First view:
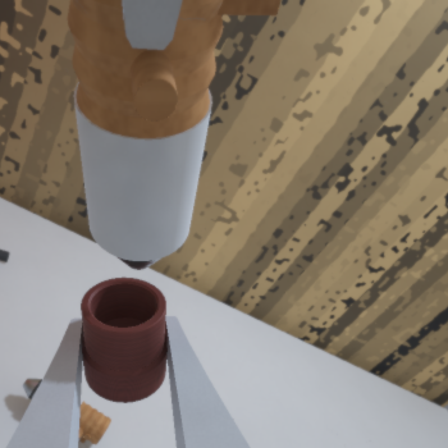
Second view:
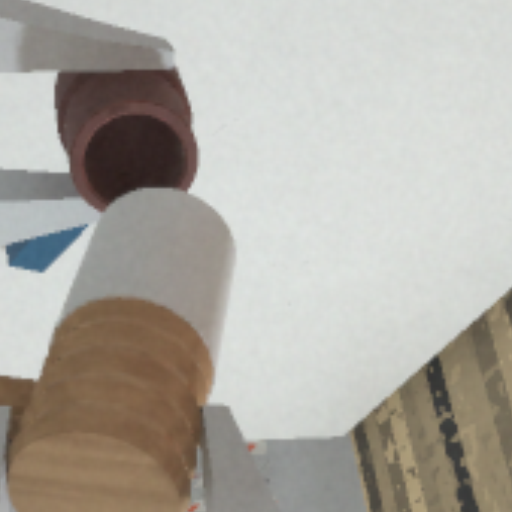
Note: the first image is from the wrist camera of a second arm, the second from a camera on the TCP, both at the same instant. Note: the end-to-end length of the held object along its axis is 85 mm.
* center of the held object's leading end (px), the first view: [138, 258]
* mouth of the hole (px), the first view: [123, 302]
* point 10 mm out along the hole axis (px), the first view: [123, 278]
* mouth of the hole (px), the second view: [134, 163]
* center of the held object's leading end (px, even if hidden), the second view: [176, 212]
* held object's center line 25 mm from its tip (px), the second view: [157, 275]
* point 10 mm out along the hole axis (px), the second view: [140, 185]
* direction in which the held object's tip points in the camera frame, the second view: [0.12, -0.65, 0.75]
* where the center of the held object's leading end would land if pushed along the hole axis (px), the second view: [168, 184]
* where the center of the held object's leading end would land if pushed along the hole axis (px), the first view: [138, 287]

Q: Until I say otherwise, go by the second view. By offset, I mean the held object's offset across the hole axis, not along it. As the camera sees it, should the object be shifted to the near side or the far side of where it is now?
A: the near side

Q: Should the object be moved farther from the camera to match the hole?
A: No

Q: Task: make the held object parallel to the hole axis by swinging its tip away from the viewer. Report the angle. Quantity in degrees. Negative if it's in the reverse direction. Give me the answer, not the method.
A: -5

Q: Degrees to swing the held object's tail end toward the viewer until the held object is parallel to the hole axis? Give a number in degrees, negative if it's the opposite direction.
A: -5

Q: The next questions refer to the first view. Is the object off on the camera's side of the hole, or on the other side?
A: the other side

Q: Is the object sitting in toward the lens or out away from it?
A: out
